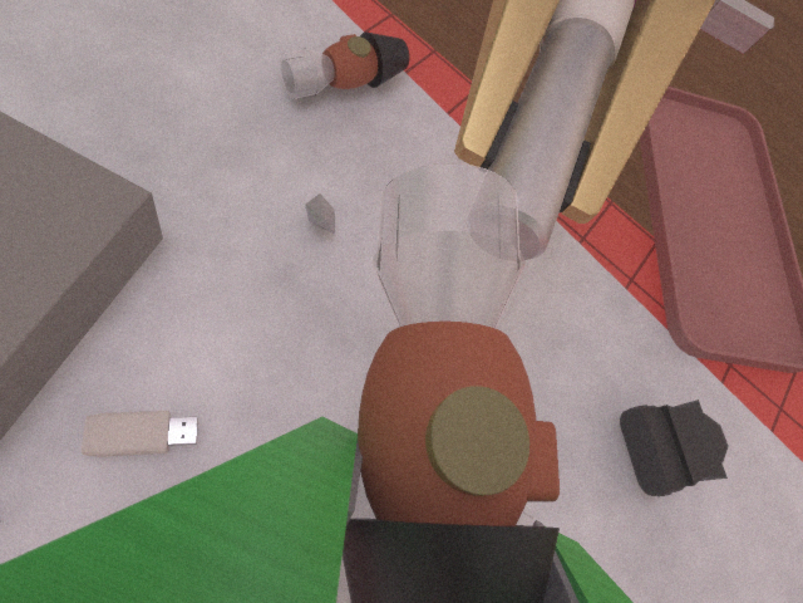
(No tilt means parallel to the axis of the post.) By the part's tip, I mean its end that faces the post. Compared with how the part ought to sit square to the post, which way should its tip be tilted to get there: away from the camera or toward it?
Away from the camera

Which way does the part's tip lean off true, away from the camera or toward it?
Toward

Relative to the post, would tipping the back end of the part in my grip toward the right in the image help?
No

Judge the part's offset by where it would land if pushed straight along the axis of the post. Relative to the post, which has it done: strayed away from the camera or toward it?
toward

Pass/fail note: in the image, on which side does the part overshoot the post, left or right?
Left

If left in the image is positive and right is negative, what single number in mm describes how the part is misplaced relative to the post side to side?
+13.1 mm
